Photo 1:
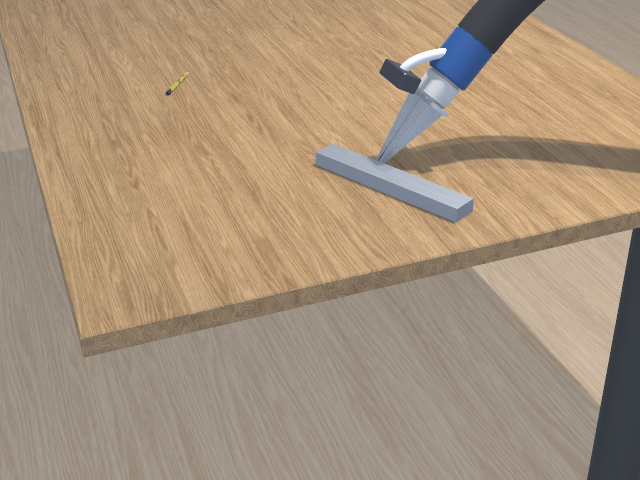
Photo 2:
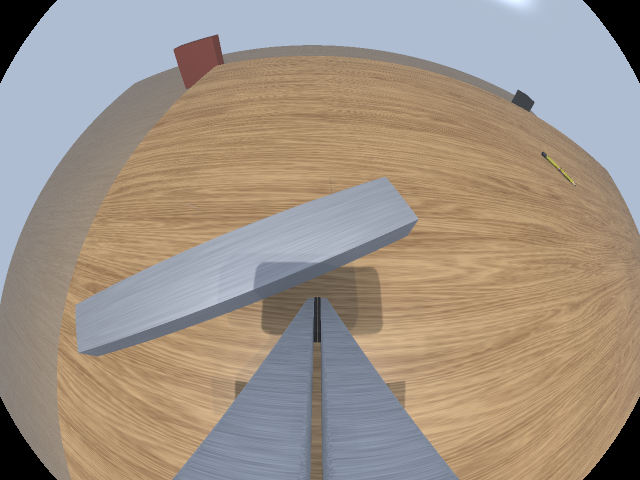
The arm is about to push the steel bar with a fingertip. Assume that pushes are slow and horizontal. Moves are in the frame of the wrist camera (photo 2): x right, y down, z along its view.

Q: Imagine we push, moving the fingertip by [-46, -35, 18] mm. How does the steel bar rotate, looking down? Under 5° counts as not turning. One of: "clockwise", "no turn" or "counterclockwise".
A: counterclockwise

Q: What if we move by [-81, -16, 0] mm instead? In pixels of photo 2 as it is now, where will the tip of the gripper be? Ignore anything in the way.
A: [183, 268]

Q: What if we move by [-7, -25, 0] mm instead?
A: [304, 256]
